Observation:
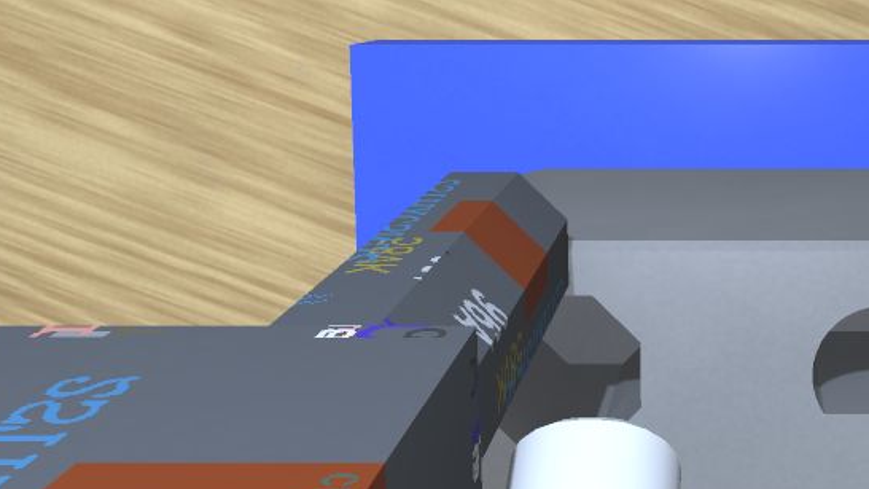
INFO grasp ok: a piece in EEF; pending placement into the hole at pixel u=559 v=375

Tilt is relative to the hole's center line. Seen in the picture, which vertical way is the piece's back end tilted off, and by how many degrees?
Down, 2°
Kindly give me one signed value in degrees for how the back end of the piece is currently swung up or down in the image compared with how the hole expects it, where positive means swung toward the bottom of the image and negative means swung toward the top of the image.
+2°
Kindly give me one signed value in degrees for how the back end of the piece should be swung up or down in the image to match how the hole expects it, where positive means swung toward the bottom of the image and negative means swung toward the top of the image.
-2°
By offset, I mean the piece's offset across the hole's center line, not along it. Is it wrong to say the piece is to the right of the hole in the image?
Yes
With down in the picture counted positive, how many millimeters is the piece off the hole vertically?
-15.2 mm
